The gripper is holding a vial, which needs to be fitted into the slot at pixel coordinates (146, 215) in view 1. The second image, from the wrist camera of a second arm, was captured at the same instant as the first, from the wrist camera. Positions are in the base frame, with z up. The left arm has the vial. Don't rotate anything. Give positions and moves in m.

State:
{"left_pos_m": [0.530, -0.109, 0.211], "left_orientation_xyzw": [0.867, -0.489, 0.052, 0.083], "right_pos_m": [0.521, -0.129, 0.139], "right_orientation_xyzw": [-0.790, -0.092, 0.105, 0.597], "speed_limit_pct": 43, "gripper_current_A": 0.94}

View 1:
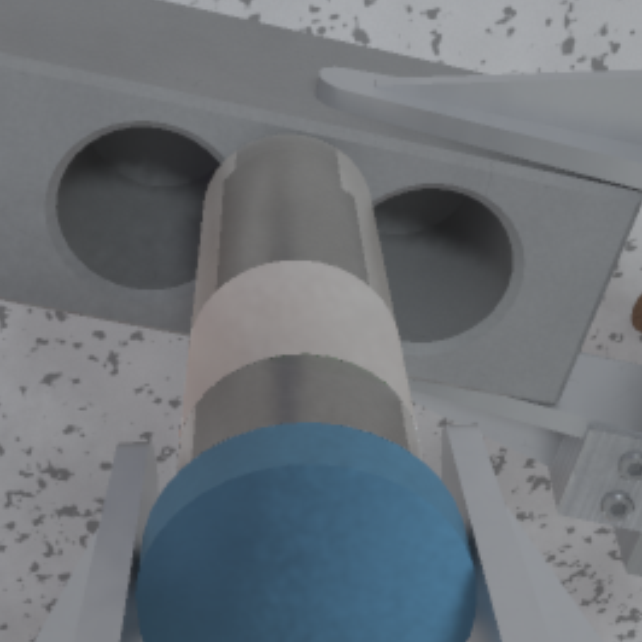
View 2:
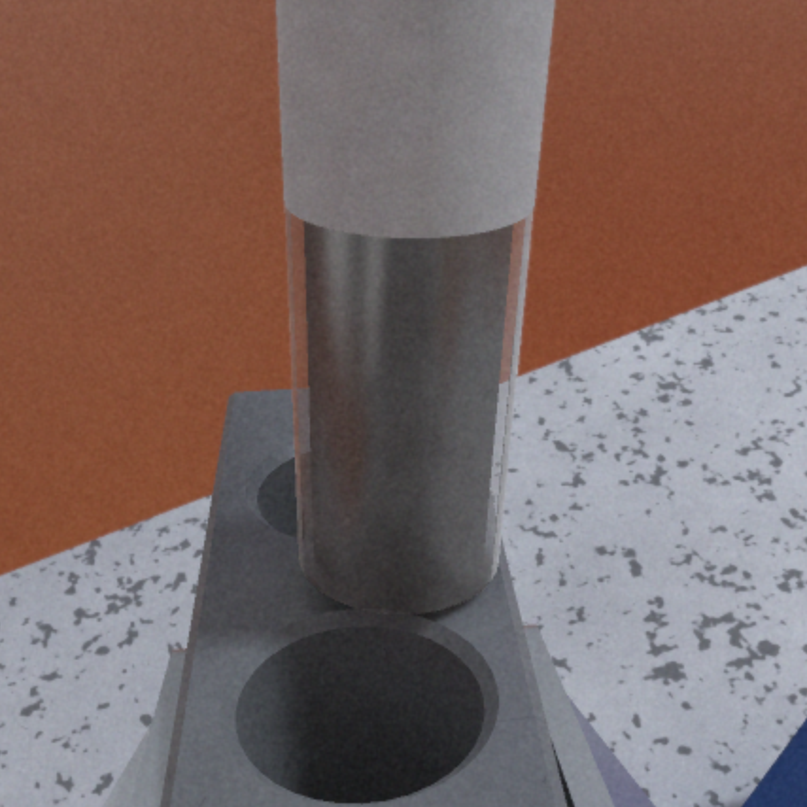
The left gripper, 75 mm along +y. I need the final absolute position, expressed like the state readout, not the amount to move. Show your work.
Now at [0.530, -0.109, 0.211]
Move by [0.000, 0.075, 0.000]
x: 0.530 + 0.000 = 0.530
y: -0.109 + 0.075 = -0.034
z: 0.211 + 0.000 = 0.211
=> [0.530, -0.034, 0.211]
